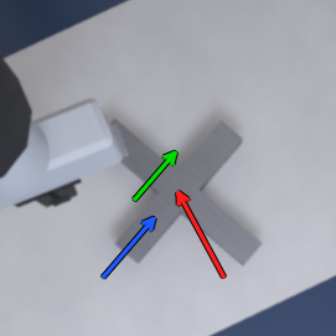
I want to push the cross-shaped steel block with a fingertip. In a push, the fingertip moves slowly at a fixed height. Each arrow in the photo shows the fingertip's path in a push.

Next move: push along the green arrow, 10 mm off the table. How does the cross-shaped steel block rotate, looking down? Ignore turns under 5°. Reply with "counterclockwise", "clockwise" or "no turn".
clockwise
